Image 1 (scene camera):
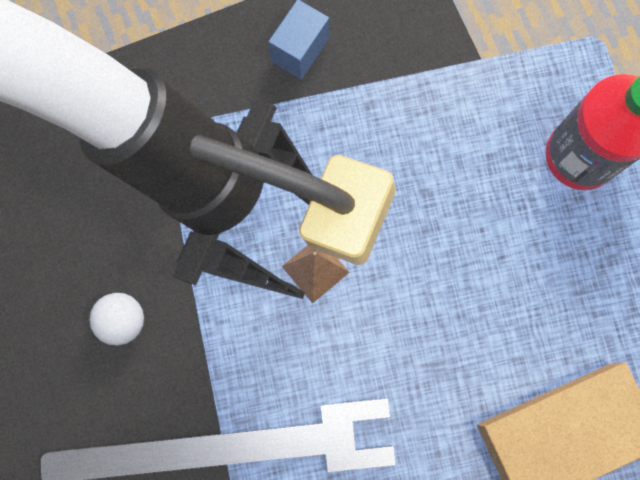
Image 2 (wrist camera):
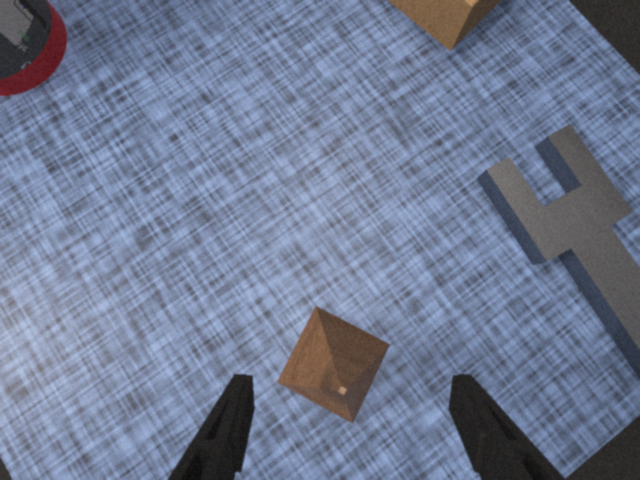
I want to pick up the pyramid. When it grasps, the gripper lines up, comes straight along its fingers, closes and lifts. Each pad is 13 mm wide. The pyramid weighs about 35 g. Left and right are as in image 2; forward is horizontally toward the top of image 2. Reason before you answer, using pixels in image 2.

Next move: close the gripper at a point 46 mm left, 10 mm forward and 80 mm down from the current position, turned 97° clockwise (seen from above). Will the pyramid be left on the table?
Open fingertips: (239, 405) and (258, 283)
Their height above the table: 10 mm
Way in: clear.
Between the pads: nothing. They close 21 mm to the side of it.
Answer: Yes
